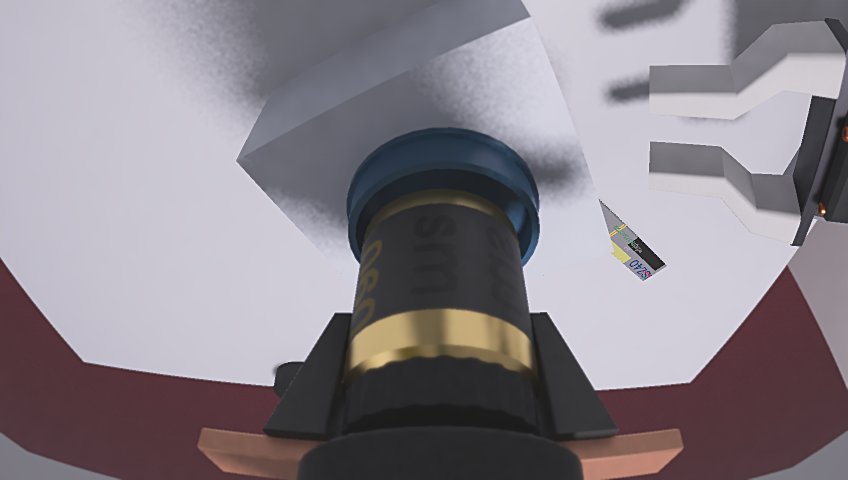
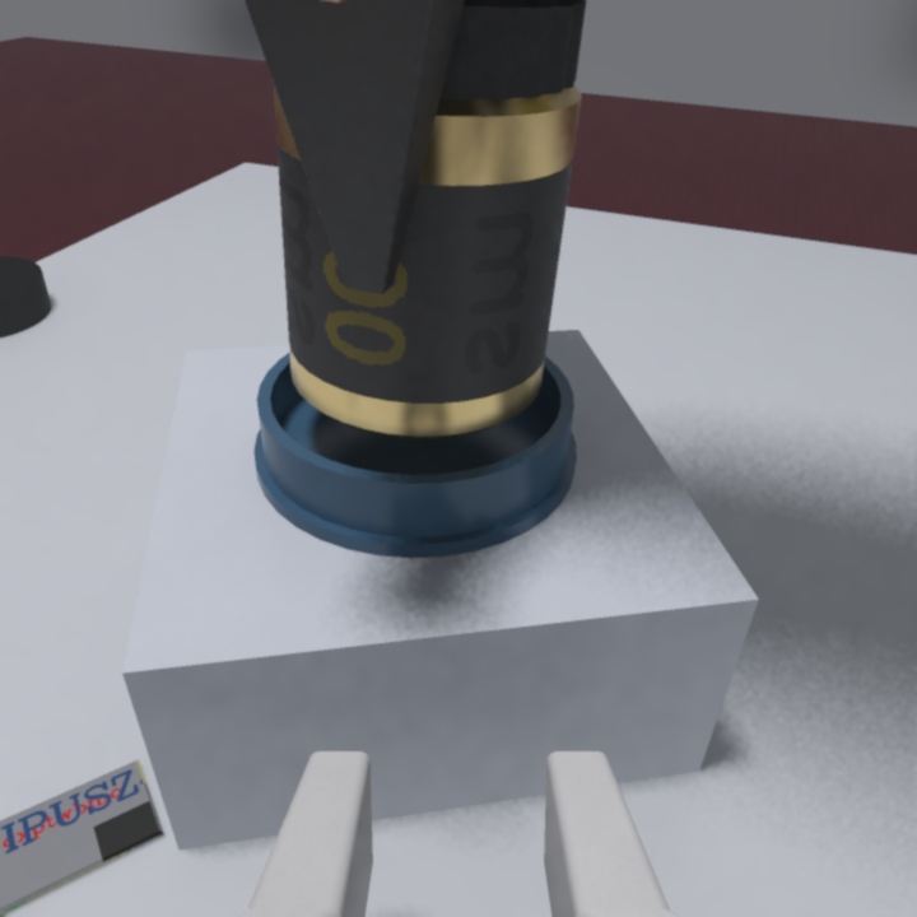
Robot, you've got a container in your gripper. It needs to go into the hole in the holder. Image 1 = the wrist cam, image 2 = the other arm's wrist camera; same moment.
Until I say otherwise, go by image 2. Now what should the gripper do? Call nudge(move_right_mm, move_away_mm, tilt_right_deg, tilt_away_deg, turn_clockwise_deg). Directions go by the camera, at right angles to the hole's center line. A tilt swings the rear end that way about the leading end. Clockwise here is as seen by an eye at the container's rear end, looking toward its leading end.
nudge(0.0, -1.3, -2, -1, 0)
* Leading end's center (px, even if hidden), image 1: (440, 245)
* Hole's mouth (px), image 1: (444, 239)
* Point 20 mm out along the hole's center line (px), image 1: (445, 284)
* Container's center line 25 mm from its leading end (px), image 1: (441, 302)
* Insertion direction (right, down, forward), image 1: [0.00, -0.71, 0.70]
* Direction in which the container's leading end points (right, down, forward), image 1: [0.02, -0.69, 0.72]
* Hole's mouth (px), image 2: (417, 389)
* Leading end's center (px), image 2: (417, 376)
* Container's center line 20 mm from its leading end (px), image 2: (420, 287)
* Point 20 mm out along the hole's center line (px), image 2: (417, 302)
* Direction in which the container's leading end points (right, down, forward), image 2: [-0.06, 0.82, 0.57]
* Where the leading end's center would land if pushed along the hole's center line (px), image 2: (417, 386)
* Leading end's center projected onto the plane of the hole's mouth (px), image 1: (440, 240)
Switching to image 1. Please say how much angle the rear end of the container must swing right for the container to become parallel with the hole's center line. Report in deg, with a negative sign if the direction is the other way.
1.1
